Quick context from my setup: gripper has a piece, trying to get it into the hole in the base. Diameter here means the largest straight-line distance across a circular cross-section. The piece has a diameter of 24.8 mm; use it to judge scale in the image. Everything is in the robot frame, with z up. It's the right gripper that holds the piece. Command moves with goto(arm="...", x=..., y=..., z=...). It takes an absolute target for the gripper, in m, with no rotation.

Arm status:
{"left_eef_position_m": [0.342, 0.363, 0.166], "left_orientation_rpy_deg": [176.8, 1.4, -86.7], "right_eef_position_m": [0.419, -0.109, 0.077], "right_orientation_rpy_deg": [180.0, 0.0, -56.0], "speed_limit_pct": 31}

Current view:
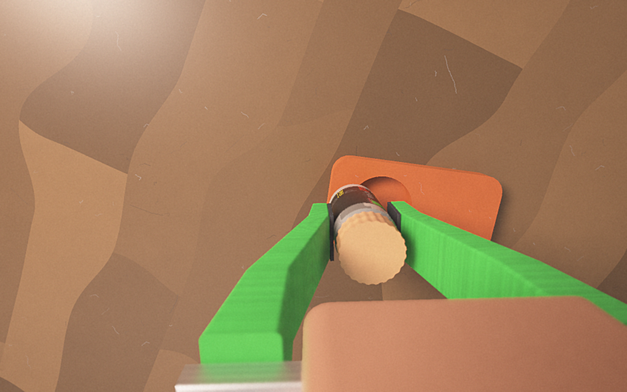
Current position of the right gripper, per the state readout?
[0.419, -0.109, 0.077]

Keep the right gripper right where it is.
goto(arm="right", x=0.419, y=-0.109, z=0.077)
